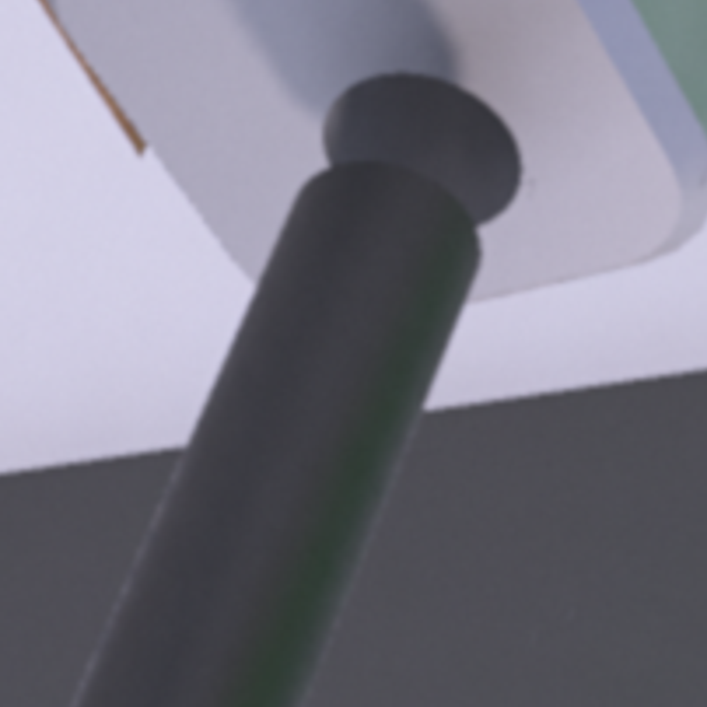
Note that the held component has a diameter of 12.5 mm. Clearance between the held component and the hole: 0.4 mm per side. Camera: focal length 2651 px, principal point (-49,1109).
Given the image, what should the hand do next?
It's lined up and straight, so slide it straight in.
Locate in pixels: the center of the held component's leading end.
(385,237)
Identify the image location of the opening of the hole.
(421,155)
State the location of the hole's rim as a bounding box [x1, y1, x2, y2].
[322, 72, 522, 232]
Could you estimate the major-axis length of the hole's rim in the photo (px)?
206 px
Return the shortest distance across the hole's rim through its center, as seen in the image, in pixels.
151 px
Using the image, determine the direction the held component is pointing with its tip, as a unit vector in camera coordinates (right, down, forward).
[0.37, -0.86, 0.36]
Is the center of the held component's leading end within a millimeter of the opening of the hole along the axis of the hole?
No
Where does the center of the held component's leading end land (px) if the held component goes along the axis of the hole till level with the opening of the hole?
(420,154)
